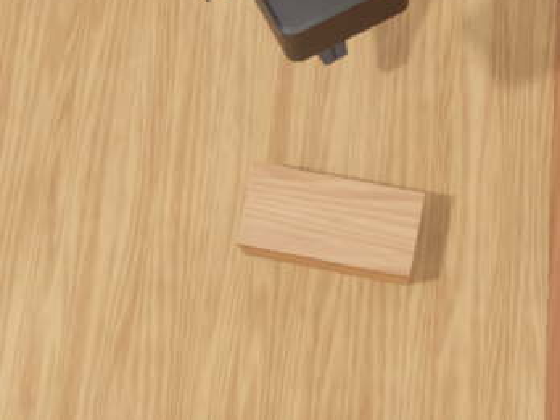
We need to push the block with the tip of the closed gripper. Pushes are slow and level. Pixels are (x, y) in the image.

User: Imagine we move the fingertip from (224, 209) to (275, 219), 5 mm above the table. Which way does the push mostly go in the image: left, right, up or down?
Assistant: right

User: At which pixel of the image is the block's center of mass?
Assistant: (332, 225)

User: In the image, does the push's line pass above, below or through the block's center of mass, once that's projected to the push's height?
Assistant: Through it

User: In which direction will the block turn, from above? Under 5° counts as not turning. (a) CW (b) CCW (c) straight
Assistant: c
